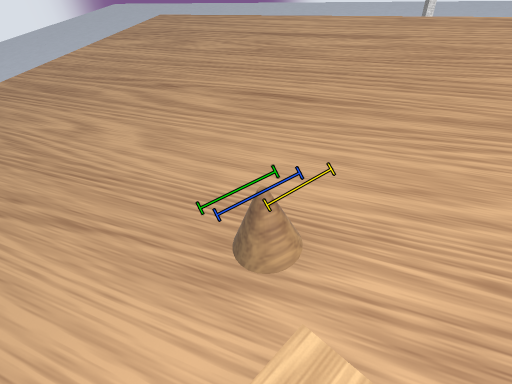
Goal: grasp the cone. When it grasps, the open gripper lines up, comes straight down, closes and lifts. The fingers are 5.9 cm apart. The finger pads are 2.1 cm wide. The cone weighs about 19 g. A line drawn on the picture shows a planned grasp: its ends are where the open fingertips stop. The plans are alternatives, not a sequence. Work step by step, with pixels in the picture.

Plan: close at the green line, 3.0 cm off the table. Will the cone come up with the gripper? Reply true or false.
Open fingertips: [200, 208] and [275, 171]
Way in: clear.
Between the pads: nothing. They close 0.7 cm to the side of it.
Answer: false

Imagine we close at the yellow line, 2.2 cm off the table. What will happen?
Open fingertips: [267, 205] and [331, 169]
Way in: a finger hits the cone at [264, 186].
Answer: A finger hits the cone on the way in.
